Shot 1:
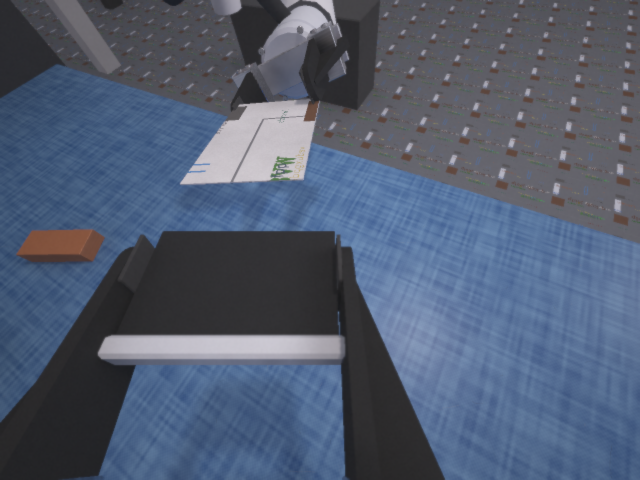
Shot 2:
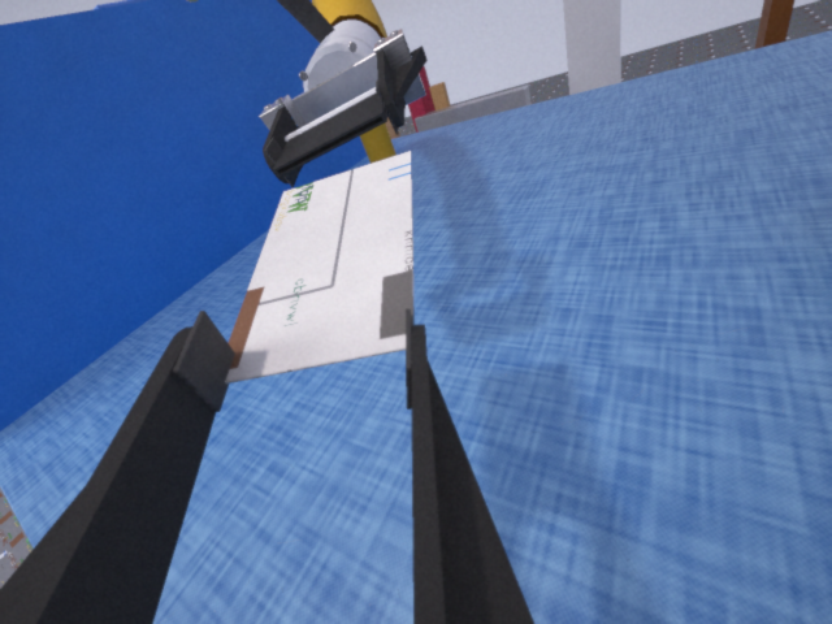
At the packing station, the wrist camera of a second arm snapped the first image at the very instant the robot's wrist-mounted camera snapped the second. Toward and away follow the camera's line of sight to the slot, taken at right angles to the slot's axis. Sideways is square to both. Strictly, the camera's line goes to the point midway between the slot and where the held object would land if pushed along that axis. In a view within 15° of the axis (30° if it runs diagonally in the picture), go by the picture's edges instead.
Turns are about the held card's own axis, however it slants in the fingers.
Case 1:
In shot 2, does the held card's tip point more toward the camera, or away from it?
Away
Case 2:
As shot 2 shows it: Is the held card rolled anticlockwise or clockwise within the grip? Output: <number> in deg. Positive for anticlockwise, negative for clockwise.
+18
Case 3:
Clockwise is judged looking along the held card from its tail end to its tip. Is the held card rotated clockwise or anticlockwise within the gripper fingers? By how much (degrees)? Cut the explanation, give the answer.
18 degrees anticlockwise
